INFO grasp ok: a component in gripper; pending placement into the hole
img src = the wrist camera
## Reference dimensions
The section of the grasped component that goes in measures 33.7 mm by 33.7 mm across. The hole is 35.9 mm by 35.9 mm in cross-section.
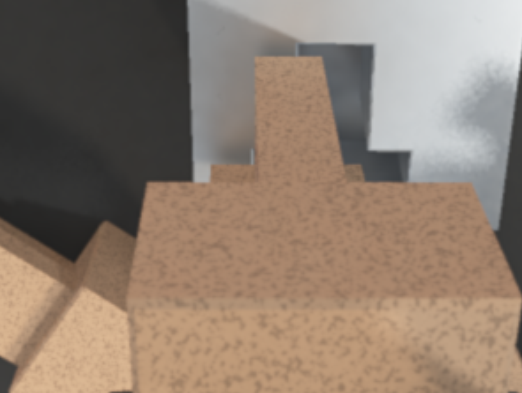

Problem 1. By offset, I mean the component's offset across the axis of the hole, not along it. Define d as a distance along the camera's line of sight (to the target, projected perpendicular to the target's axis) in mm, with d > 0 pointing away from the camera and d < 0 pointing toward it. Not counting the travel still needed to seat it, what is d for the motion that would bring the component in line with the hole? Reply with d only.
1.0

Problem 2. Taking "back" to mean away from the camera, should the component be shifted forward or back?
back

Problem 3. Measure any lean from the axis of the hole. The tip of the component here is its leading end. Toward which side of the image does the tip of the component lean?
Left

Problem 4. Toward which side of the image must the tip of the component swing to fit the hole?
Right

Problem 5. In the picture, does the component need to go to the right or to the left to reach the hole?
It needs to go to the right.

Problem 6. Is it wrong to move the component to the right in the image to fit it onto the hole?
No
